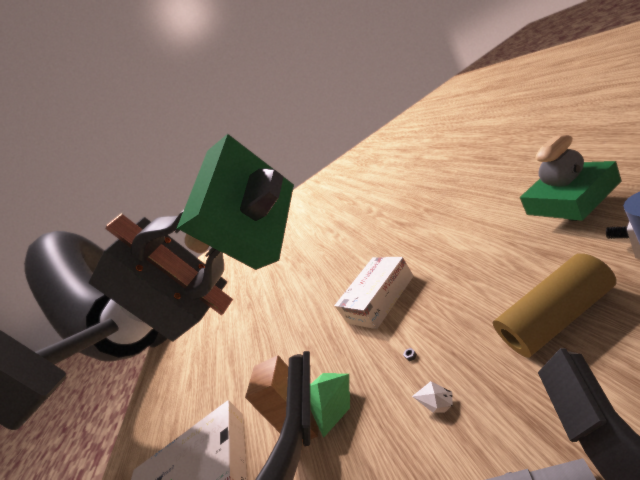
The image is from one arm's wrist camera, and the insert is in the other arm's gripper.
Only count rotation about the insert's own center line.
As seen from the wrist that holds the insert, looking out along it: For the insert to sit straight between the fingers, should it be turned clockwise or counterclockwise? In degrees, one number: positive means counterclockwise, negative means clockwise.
20
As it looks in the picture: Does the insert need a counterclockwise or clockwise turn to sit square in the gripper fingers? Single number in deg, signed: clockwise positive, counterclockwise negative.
20
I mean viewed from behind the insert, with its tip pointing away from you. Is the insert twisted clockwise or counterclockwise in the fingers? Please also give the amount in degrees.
clockwise, 20°
